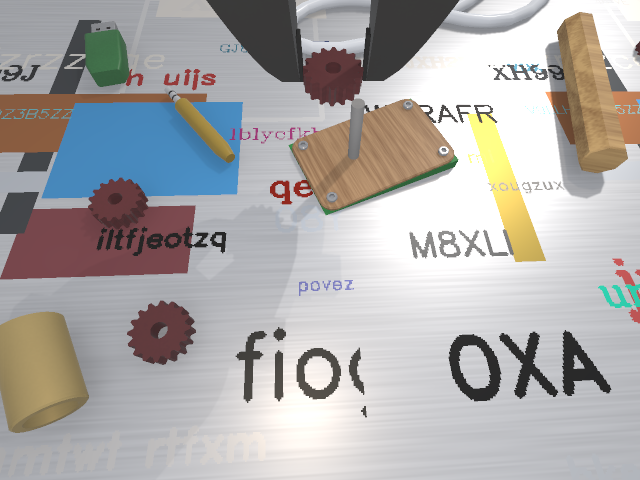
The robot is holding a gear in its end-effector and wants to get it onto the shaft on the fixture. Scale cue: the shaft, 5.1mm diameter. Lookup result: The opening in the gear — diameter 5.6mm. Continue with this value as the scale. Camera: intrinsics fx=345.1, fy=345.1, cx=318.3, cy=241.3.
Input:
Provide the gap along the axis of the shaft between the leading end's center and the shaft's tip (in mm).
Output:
7 mm
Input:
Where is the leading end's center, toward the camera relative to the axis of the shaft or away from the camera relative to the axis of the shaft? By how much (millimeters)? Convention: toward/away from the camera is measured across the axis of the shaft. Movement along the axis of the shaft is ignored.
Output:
away, 1 mm
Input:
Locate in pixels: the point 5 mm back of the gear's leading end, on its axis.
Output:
(333, 72)
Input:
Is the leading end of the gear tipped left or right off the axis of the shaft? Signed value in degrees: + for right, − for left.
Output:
-2
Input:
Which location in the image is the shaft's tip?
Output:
(358, 103)
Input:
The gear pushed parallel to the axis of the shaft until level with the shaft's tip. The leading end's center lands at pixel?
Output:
(332, 100)
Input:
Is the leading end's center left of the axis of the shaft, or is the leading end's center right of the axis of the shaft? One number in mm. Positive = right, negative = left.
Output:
-10
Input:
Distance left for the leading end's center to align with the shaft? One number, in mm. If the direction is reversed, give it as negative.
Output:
-10
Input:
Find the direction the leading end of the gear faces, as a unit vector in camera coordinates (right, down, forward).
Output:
[0.00, 0.41, 0.91]
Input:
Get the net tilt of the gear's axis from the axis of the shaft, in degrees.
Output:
2°
